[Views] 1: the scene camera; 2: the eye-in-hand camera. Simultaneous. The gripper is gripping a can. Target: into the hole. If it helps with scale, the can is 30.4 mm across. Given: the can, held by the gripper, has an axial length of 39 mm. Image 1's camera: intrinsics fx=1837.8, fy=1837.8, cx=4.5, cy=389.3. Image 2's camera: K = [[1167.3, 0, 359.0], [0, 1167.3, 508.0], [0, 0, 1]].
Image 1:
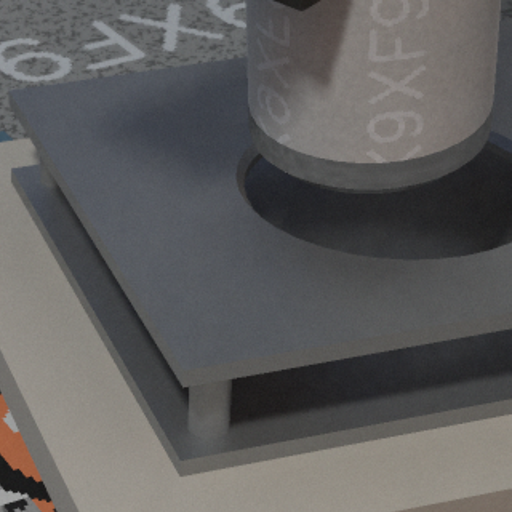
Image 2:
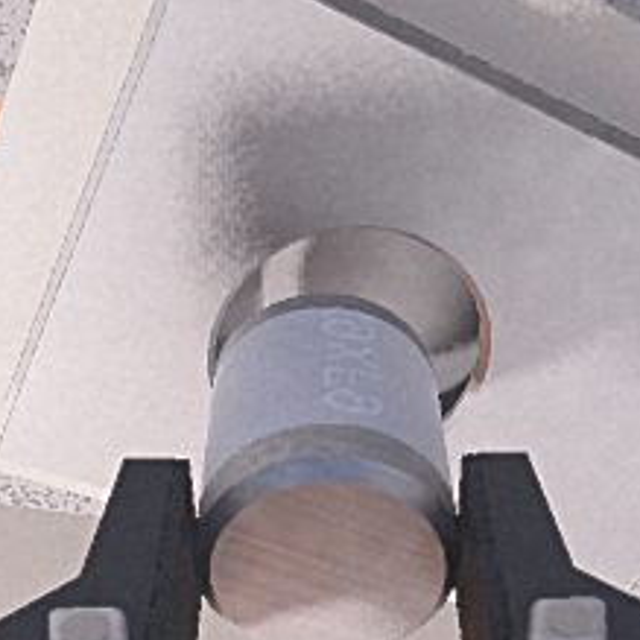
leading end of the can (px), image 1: x=368, y=135
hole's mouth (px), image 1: x=393, y=179
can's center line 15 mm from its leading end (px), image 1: x=371, y=32
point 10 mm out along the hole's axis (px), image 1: x=400, y=111
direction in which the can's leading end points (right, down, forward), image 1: [0.10, 0.76, 0.64]
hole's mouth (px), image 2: x=351, y=359
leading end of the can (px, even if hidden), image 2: x=324, y=384
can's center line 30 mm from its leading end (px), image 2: x=327, y=522
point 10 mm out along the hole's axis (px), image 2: x=362, y=396
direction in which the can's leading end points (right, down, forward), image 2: [-0.03, -0.63, 0.78]
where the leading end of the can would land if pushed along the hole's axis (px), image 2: x=317, y=355
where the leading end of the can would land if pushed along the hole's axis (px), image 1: x=363, y=189
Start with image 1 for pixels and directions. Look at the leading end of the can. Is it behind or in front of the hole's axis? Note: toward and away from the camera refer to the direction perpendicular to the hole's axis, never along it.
in front
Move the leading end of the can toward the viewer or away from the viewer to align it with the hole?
away
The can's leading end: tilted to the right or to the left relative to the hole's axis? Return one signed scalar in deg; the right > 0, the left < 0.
3
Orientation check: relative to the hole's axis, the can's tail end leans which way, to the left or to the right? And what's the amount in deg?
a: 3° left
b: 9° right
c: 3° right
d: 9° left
a
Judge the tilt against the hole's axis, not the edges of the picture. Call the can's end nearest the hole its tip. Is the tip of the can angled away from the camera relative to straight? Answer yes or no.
yes
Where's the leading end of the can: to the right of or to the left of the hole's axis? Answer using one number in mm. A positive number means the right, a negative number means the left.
-3.7
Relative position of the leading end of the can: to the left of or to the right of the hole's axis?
left
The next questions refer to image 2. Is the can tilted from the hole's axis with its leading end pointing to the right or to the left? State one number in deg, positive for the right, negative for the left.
7
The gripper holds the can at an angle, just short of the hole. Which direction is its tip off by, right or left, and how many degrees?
Right, 7 degrees
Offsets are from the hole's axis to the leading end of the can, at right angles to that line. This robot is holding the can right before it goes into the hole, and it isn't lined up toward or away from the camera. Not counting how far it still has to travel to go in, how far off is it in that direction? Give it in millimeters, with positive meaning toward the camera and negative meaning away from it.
+2.1 mm
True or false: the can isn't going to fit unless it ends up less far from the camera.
False
